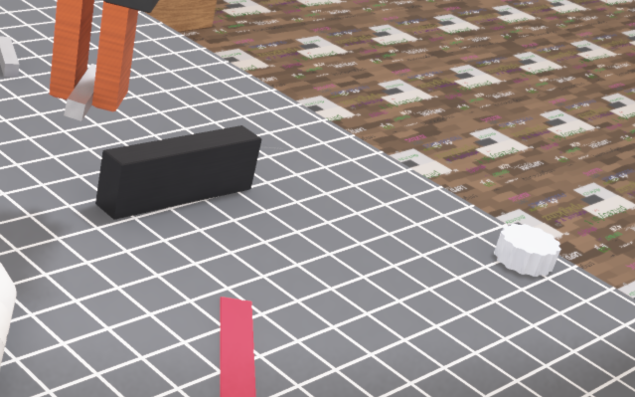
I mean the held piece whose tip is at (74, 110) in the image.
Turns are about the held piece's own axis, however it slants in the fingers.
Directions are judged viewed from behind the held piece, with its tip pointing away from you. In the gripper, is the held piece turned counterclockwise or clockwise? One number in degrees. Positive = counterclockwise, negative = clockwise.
5
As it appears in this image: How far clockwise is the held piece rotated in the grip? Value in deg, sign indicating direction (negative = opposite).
5
